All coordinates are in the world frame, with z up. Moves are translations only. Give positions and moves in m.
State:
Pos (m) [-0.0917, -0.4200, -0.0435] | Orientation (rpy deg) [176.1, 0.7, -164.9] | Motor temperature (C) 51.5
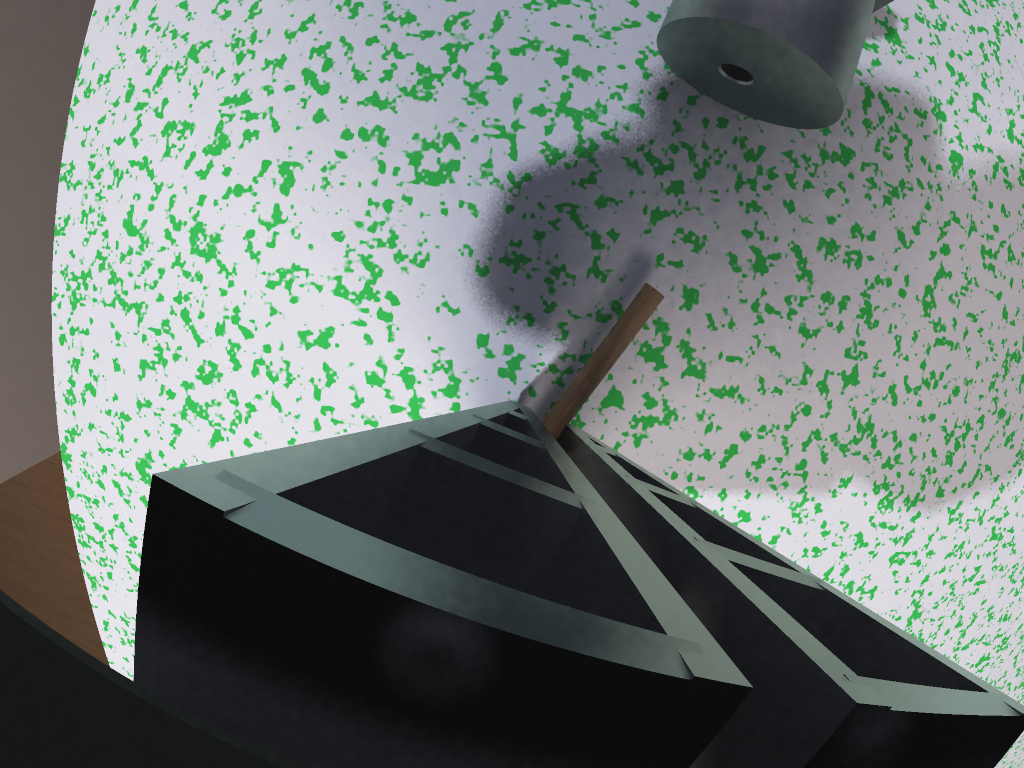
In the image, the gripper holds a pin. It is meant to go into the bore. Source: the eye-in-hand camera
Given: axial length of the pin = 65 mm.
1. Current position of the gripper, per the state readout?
[-0.0917, -0.4200, -0.0435]

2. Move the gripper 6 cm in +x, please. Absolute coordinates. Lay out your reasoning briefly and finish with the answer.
Now at [-0.0917, -0.4200, -0.0435]
Move by [0.0600, 0.0000, 0.0000]
x: -0.0917 + 0.0600 = -0.0317
y: -0.4200 + 0.0000 = -0.4200
z: -0.0435 + 0.0000 = -0.0435
=> [-0.0317, -0.4200, -0.0435]

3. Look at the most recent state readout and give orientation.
[176.1, 0.7, -164.9]
